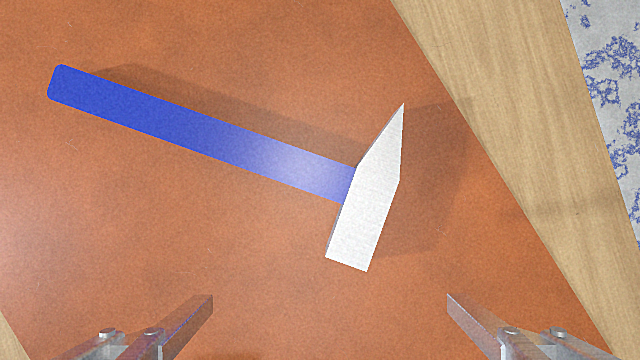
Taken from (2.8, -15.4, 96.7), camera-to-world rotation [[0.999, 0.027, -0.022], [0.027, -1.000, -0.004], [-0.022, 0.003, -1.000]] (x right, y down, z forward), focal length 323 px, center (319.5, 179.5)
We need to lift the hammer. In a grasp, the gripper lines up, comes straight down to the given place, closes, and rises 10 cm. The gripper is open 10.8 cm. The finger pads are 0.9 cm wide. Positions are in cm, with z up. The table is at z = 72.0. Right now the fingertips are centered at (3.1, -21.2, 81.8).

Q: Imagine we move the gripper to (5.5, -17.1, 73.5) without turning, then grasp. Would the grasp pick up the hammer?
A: Yes.

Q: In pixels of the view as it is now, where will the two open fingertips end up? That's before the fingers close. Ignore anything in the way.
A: (288, 204) and (439, 202)

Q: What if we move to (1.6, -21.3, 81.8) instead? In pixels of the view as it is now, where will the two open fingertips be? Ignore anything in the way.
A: (180, 306) and (413, 305)

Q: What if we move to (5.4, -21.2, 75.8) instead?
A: (281, 269) and (448, 268)

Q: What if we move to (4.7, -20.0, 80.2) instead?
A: (255, 269) and (468, 268)

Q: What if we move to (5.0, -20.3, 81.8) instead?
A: (254, 286) and (489, 284)

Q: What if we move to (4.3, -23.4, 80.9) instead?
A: (243, 342) and (464, 342)

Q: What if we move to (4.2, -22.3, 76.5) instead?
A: (260, 291) and (433, 290)

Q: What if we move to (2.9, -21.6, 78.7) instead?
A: (228, 290) and (422, 289)
